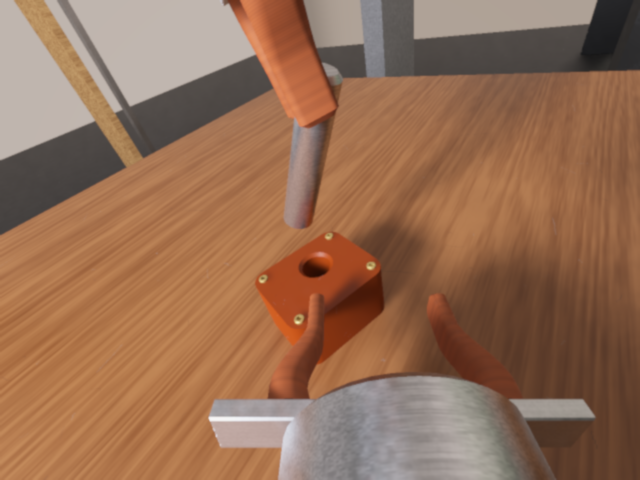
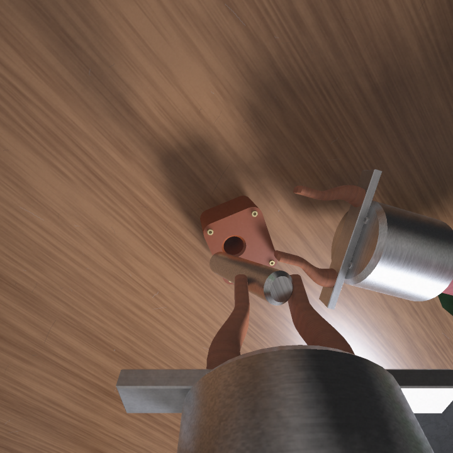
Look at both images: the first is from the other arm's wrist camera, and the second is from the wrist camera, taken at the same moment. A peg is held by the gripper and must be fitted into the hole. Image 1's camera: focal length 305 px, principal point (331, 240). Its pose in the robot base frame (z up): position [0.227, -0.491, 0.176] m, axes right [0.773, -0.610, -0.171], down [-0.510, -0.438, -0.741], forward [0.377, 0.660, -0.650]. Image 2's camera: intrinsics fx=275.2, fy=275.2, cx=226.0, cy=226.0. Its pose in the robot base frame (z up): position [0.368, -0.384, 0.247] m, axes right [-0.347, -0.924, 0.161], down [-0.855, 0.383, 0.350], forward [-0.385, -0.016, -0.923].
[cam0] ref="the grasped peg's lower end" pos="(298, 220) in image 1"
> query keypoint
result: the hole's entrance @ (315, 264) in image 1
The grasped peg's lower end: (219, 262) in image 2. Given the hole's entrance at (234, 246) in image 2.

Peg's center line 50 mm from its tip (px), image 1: (312, 132)
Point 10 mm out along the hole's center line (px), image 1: (311, 250)
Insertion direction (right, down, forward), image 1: [0.17, 0.74, 0.65]
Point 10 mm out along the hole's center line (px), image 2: (236, 252)
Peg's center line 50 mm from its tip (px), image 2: (254, 277)
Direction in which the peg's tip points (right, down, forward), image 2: [-0.38, -0.03, 0.92]
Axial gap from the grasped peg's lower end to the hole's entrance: 20.2 mm
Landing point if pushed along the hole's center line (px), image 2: (215, 249)
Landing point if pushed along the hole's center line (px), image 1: (306, 249)
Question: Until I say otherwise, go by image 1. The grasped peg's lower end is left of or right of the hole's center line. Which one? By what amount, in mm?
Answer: Left, 2.1 mm
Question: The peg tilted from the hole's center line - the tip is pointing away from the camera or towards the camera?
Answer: Away
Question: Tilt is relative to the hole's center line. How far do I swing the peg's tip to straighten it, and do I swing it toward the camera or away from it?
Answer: 13°, toward the camera
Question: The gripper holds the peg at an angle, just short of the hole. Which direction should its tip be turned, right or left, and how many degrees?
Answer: Right, 18 degrees
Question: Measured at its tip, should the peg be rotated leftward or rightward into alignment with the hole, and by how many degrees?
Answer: Rightward, 18°
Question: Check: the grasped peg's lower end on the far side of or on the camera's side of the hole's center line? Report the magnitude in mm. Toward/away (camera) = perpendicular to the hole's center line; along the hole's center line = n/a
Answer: Far side, 13.8 mm
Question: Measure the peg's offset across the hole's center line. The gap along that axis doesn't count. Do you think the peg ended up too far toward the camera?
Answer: No
